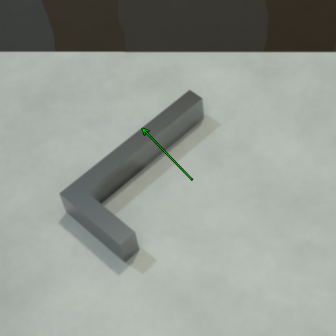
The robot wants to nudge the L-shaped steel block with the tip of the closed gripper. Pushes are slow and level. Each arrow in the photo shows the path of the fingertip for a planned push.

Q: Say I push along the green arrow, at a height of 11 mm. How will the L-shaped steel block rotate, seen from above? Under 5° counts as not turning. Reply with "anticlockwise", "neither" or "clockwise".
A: anticlockwise
